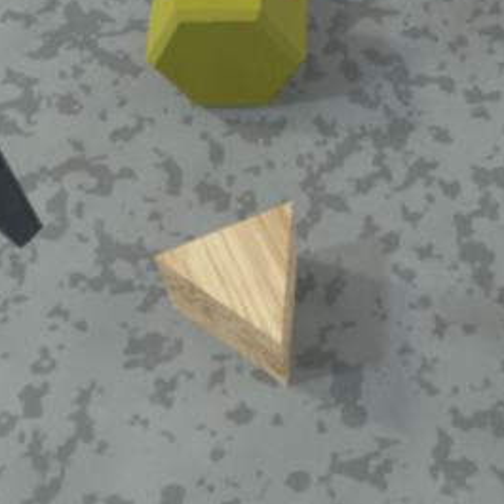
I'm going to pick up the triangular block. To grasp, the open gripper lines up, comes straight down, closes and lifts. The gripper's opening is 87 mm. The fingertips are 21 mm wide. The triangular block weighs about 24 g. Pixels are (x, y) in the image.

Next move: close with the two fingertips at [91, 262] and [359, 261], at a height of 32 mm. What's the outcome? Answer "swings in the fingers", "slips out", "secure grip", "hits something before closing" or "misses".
secure grip
